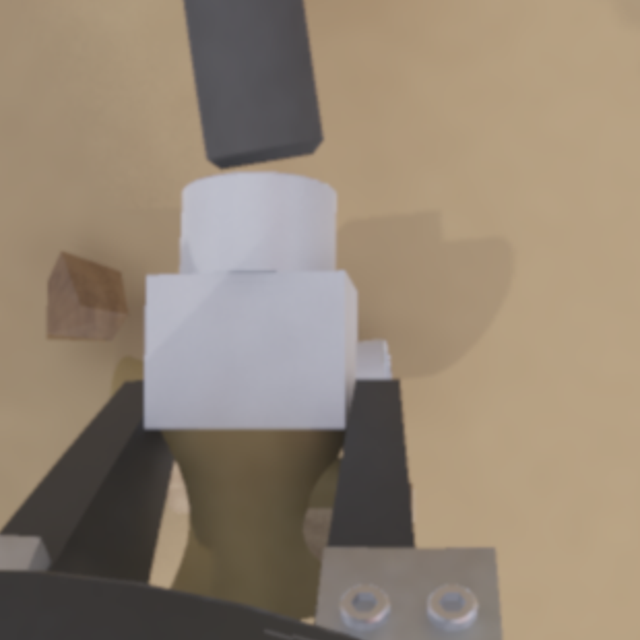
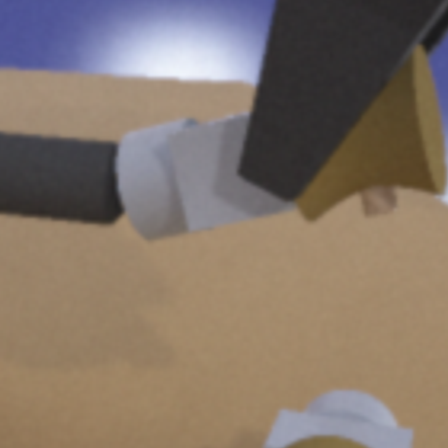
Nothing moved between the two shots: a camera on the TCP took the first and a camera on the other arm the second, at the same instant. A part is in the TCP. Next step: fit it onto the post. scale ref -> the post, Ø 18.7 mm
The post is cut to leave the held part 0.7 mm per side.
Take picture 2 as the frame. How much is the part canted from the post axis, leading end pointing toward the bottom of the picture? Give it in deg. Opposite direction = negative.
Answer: 16.6

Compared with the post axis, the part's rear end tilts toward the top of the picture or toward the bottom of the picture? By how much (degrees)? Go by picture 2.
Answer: up, 16.6 degrees

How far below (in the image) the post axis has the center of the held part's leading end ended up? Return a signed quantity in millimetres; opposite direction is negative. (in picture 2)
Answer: 0

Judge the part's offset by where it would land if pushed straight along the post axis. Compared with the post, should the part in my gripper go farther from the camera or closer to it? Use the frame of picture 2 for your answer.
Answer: It should go farther from the camera.

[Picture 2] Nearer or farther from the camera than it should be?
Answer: nearer

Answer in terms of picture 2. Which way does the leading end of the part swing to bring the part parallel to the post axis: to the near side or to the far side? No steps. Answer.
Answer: near side
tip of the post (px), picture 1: x=267, y=162
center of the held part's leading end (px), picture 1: x=259, y=192
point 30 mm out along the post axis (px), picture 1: x=297, y=346
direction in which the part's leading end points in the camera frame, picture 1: [0.00, -1.00, 0.03]
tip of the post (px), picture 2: x=123, y=185
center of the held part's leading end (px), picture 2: x=141, y=187
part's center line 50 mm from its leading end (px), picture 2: x=364, y=136
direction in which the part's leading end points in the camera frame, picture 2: [-0.89, 0.12, 0.43]
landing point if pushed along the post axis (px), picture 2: x=120, y=185
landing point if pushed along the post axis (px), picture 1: x=255, y=164
